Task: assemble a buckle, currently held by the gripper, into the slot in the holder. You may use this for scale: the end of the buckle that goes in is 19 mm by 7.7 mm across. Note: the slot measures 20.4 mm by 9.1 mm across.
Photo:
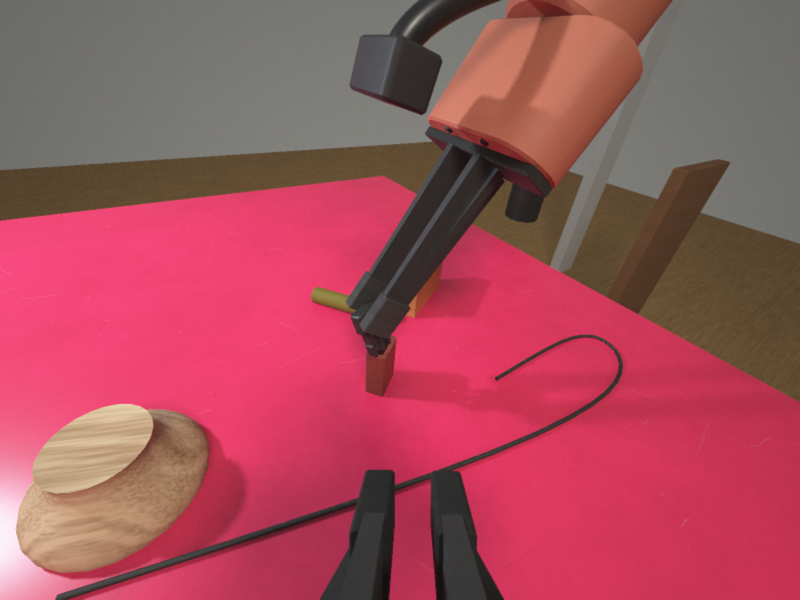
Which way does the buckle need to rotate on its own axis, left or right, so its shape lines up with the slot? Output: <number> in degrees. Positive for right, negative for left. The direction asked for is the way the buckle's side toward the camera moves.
16
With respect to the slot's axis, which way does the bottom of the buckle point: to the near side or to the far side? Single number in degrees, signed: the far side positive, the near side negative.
-9
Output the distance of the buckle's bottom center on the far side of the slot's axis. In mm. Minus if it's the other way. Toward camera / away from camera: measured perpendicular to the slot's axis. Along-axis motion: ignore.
-10
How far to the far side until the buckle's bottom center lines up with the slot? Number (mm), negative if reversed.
10
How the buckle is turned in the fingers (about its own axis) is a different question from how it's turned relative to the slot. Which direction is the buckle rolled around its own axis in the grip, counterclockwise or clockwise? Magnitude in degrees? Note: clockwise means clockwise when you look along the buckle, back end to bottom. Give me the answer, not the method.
Counterclockwise, 32 degrees
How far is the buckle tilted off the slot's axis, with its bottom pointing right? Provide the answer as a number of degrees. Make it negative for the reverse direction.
20
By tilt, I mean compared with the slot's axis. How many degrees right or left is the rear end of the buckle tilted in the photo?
20° left.
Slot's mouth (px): (381, 345)
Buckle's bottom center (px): (380, 349)
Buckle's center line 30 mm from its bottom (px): (367, 313)
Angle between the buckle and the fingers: 51 degrees
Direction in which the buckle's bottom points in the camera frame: [0.28, 0.86, 0.43]
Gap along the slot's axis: 6 mm
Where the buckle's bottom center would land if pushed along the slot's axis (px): (380, 354)
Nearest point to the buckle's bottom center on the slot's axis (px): (382, 339)
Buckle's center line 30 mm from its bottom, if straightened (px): (382, 316)
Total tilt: 22 degrees
